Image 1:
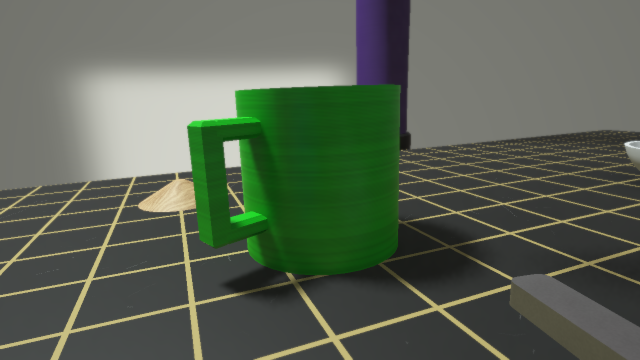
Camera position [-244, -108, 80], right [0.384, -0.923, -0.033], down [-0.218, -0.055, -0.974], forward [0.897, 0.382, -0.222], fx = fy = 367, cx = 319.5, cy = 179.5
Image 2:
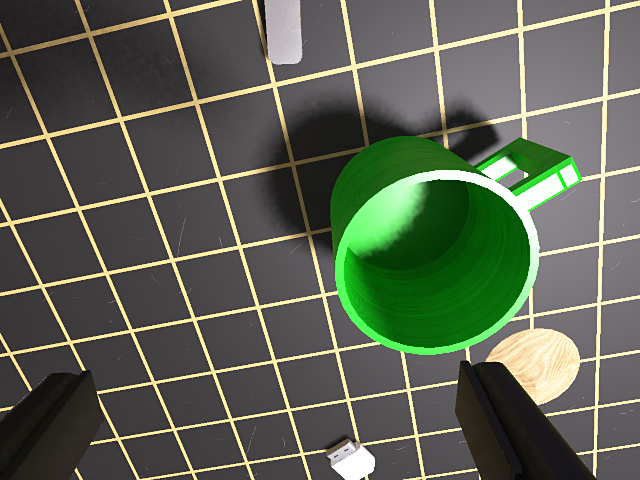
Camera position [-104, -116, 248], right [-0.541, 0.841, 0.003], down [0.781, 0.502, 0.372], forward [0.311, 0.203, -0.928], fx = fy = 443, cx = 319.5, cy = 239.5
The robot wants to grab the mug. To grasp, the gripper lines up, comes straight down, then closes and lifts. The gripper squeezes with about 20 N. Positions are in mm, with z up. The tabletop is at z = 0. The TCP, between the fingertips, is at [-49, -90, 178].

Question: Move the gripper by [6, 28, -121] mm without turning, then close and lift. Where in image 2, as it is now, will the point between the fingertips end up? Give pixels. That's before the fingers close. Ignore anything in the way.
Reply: [343, 247]

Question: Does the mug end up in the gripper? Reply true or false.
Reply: true
